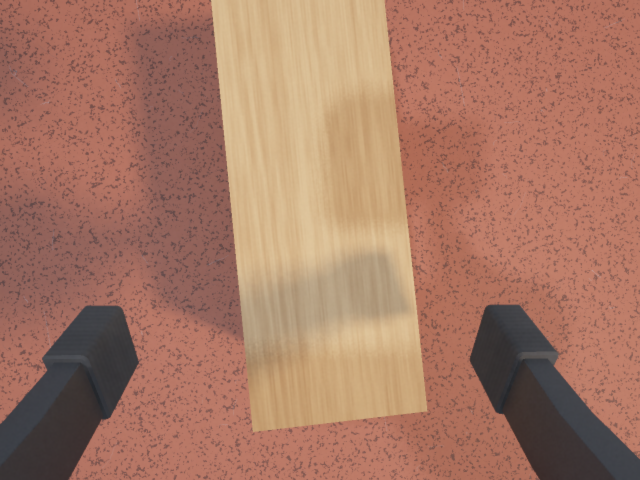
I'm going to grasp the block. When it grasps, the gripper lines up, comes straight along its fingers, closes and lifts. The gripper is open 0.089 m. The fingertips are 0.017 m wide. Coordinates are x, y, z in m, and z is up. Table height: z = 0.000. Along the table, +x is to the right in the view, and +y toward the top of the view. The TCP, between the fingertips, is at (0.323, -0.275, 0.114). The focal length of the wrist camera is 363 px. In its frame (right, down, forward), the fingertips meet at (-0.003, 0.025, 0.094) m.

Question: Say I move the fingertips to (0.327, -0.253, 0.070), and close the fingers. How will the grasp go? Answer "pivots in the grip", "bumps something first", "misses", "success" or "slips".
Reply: success

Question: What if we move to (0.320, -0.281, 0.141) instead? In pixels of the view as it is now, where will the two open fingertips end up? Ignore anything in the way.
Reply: (39, 407) and (524, 401)
